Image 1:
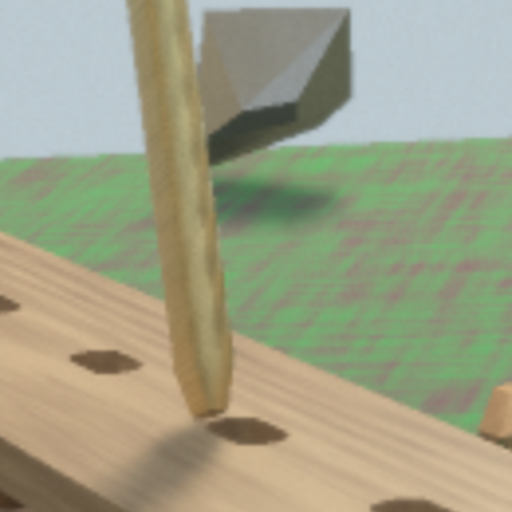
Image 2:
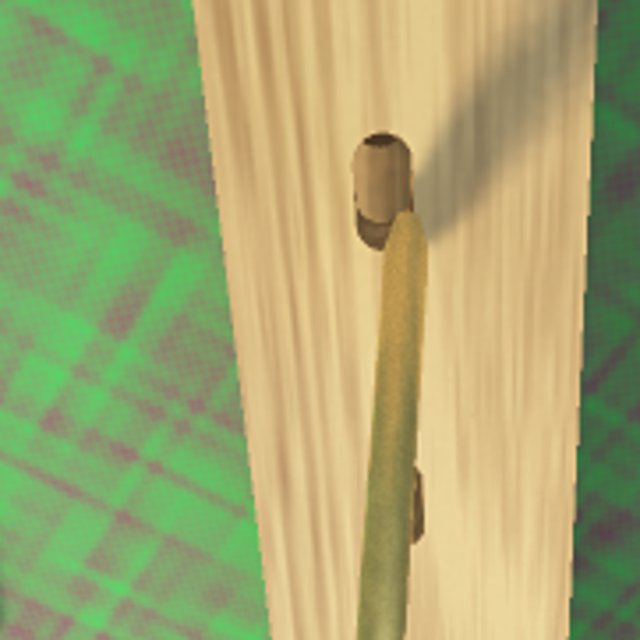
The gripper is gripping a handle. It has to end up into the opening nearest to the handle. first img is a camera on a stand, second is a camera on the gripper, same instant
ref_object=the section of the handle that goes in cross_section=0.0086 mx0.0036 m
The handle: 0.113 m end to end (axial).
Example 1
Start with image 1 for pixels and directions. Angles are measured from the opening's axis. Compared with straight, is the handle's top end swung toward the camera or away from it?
The top end is swung away from the camera.
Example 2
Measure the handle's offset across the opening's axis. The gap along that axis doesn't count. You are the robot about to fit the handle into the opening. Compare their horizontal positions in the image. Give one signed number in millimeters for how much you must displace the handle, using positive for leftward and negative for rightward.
-2.7 mm
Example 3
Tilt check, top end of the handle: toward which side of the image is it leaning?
Left
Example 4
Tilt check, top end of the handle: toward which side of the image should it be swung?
Right
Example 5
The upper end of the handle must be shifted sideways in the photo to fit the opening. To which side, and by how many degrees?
Right, 3°
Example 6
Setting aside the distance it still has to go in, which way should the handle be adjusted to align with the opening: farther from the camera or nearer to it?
Nearer
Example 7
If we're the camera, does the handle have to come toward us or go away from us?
toward us
